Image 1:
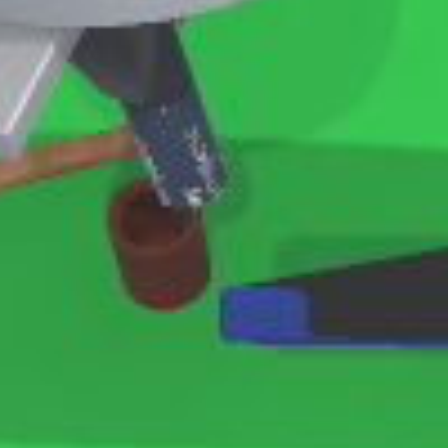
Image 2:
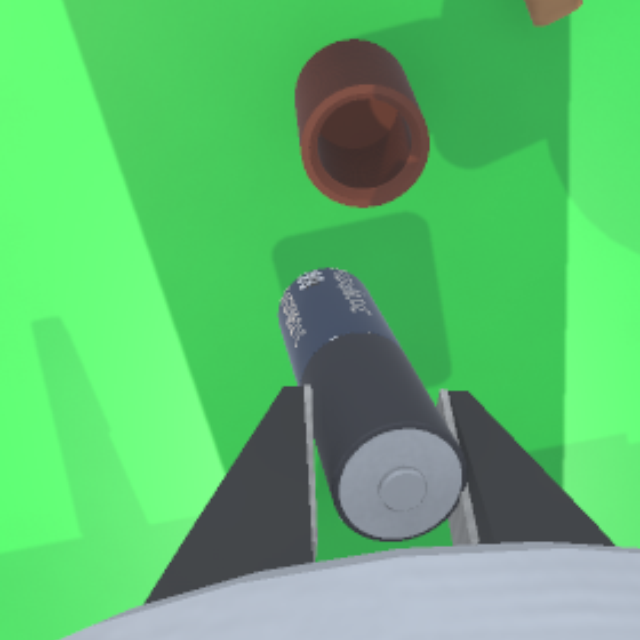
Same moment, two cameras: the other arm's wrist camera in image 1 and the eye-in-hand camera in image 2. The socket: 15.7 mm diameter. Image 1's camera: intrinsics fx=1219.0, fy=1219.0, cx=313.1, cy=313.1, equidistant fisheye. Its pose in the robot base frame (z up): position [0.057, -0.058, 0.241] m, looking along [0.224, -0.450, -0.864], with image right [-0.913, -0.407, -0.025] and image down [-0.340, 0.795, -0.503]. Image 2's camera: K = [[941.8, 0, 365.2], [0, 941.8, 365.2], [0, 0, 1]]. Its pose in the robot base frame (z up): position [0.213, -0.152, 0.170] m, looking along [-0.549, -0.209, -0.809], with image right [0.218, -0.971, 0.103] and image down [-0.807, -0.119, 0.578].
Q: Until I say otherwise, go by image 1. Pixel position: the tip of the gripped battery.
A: [192, 182]

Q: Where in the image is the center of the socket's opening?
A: [152, 213]

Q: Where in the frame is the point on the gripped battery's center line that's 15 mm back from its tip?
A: [171, 128]

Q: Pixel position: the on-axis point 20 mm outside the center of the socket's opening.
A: [139, 158]

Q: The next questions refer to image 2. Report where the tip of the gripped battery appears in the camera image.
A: [325, 312]

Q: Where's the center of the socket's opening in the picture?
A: [365, 148]

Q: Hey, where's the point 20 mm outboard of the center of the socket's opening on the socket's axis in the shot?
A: [379, 201]

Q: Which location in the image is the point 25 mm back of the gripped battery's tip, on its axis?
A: [356, 382]

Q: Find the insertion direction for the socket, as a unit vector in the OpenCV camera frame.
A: [-0.10, -0.58, 0.81]

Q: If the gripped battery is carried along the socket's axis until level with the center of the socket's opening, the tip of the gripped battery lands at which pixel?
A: [314, 230]

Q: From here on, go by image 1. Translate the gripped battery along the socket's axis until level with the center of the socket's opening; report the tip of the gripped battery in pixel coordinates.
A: [206, 257]

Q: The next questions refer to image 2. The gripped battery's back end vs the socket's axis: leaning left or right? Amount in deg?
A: Right, 7 deg

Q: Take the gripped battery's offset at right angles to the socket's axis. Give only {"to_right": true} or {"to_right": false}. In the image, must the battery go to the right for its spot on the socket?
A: {"to_right": true}

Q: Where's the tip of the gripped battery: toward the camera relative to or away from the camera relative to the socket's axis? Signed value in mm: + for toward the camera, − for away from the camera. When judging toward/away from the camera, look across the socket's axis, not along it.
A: -12.9

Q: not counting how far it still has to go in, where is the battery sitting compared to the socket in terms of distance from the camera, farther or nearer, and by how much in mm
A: farther, 12.9 mm

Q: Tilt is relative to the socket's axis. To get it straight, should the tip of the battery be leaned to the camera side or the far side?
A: Lean it 10° to the camera side.

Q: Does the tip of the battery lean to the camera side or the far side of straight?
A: It leans to the far side, by 10°.

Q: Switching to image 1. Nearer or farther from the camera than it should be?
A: nearer

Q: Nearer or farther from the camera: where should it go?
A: farther
